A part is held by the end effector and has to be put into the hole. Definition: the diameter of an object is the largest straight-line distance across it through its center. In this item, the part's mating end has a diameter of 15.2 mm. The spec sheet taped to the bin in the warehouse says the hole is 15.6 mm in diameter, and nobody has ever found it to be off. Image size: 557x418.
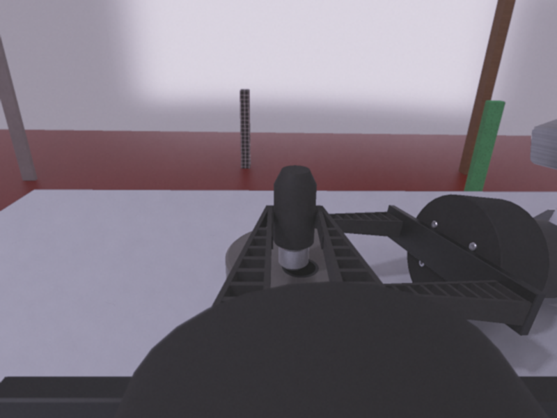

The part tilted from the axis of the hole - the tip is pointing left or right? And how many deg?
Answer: right, 1°
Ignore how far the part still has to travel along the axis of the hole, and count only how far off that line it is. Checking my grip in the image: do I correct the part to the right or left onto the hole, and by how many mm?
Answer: Right, 3.6 mm
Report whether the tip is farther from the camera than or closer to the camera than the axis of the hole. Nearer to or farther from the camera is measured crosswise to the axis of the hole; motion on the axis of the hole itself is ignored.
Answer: closer
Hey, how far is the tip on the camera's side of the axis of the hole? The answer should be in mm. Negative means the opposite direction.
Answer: 1.7
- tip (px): (293, 264)
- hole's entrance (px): (300, 267)
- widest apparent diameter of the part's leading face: 21 px
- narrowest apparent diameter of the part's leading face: 11 px
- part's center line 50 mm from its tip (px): (295, 169)
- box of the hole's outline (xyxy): [285, 259, 315, 275]
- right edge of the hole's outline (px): (315, 268)
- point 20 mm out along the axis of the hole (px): (302, 232)
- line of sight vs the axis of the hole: 57°
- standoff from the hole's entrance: 2.5 mm
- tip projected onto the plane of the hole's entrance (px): (293, 268)
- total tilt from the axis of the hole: 1°
